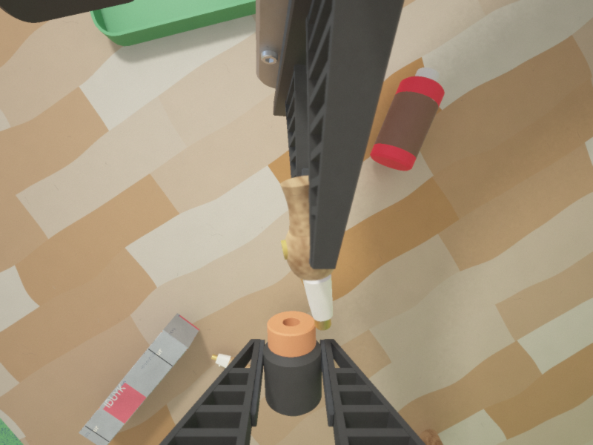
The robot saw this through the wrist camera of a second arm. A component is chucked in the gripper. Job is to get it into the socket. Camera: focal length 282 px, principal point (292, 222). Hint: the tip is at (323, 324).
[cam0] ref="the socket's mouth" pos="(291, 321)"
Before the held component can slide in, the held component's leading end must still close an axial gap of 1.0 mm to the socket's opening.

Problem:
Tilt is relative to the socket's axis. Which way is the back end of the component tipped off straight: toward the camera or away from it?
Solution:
The back end is tipped toward the camera.

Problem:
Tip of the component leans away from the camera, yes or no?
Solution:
Yes

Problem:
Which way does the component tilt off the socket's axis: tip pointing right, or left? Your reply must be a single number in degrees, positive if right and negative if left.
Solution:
7
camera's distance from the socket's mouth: 8.8 cm
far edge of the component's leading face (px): (322, 319)
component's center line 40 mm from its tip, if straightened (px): (321, 180)
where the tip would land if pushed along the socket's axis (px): (323, 328)

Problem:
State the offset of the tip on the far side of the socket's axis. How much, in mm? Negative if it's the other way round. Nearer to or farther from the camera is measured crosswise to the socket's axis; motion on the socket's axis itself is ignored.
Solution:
-4

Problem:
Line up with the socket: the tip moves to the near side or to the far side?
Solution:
far side
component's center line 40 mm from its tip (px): (301, 187)
